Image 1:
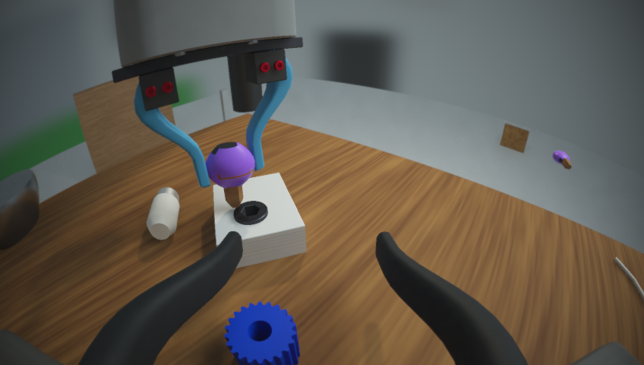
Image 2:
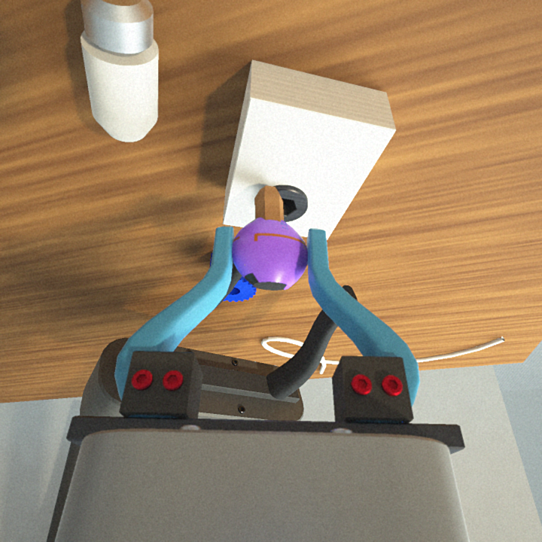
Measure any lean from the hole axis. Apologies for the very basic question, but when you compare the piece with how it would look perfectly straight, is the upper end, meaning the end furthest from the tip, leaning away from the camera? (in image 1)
No
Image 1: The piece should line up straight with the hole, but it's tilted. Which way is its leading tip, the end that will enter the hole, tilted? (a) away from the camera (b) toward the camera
a
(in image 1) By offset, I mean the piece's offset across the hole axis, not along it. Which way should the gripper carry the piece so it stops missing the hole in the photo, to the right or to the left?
It should carry it to the right.
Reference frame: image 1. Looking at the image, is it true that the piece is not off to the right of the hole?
Yes
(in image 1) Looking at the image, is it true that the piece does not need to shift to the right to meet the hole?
No
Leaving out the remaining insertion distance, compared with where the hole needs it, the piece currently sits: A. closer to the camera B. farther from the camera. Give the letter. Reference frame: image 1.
B
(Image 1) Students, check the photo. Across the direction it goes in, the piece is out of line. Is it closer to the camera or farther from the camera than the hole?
Farther
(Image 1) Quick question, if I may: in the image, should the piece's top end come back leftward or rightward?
It should come back 3° leftward.
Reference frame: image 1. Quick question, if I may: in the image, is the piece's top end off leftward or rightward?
It is off 3° rightward.
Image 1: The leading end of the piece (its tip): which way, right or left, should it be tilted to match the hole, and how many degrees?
Right, 3°
